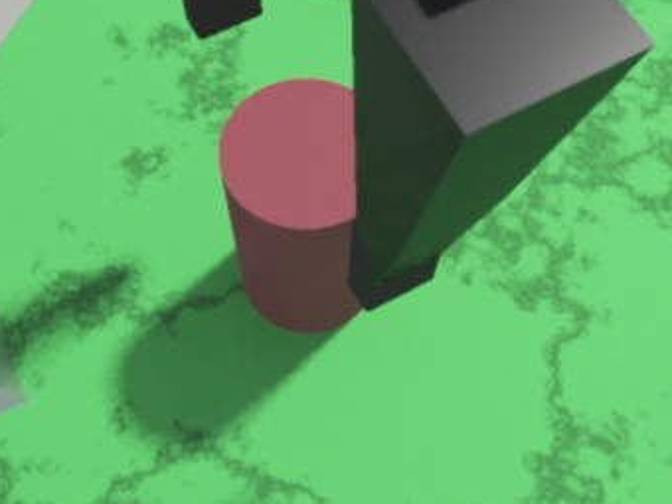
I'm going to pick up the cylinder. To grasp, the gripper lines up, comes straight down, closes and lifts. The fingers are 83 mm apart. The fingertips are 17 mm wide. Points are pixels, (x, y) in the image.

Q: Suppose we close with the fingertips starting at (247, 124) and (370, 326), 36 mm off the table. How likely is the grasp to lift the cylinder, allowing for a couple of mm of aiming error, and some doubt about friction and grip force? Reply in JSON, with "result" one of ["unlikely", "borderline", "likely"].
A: {"result": "likely"}
